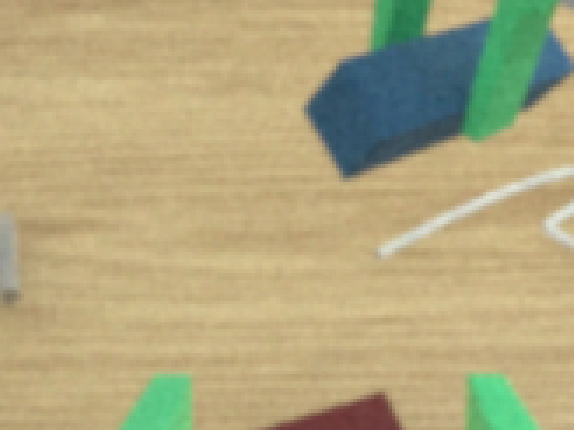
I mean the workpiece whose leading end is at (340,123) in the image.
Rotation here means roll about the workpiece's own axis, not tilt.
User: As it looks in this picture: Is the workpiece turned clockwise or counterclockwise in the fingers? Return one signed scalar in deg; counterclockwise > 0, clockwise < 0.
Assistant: -30

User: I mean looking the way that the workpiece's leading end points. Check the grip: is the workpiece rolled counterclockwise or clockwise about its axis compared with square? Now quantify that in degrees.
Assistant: 30 degrees counterclockwise
